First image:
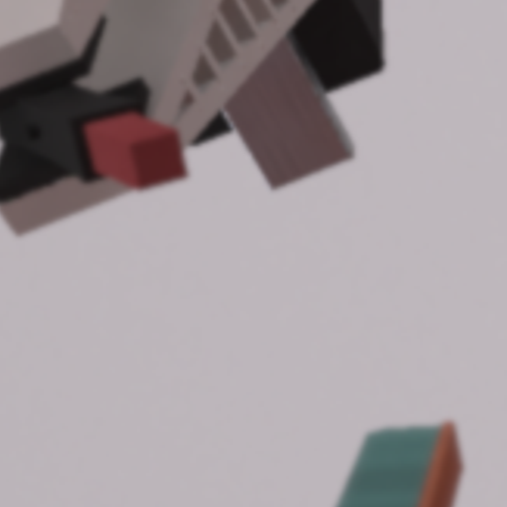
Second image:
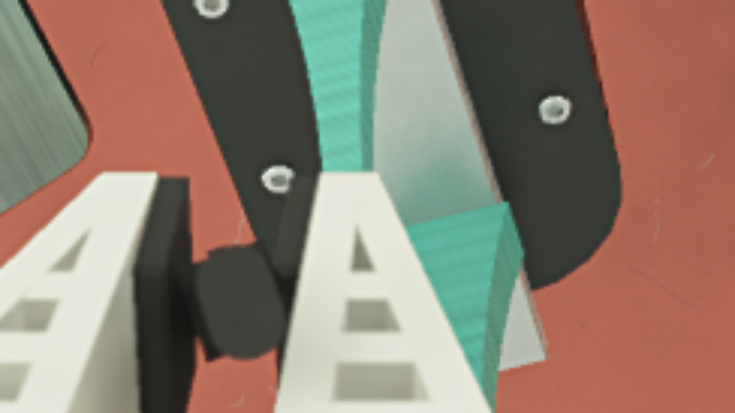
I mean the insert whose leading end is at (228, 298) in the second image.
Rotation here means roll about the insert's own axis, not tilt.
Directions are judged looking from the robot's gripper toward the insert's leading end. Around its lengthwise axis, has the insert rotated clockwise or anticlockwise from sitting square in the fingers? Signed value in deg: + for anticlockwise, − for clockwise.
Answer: 19
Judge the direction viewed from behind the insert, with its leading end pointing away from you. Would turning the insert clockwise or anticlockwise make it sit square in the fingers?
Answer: clockwise
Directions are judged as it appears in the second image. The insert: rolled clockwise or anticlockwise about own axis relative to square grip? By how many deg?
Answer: anticlockwise, 19°
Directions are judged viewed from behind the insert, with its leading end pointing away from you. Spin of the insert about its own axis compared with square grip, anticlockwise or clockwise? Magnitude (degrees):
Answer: anticlockwise, 19°
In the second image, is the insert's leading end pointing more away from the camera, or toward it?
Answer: away
